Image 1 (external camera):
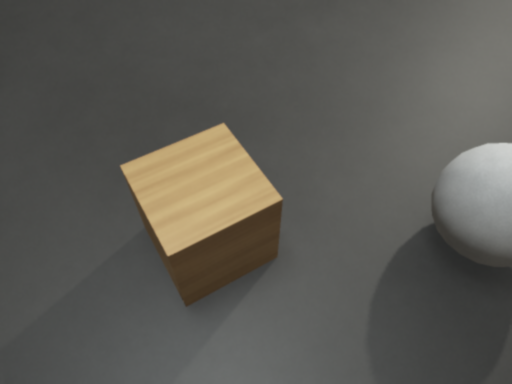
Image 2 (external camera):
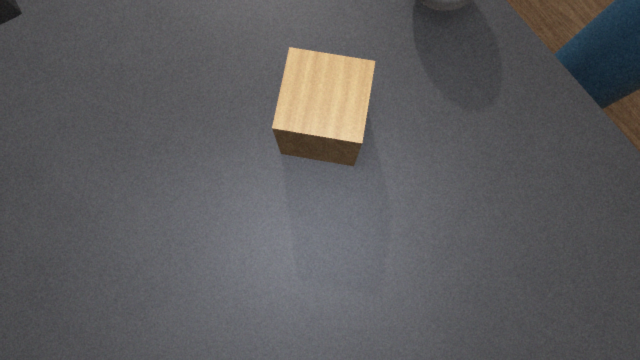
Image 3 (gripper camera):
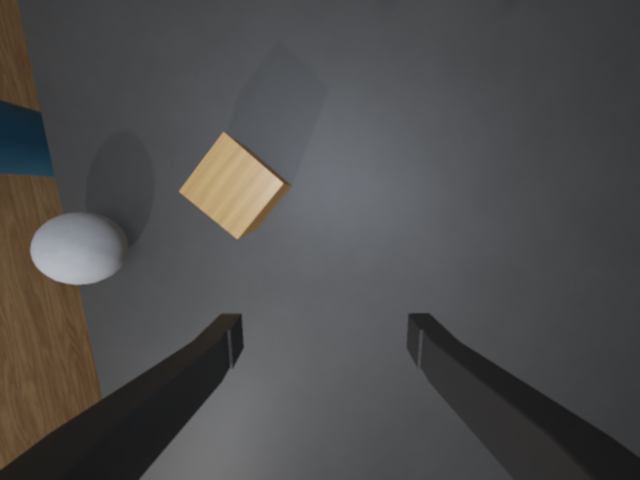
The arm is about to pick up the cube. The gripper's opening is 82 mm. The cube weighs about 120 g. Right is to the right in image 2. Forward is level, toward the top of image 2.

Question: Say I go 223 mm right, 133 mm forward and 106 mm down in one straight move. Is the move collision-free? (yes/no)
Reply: no
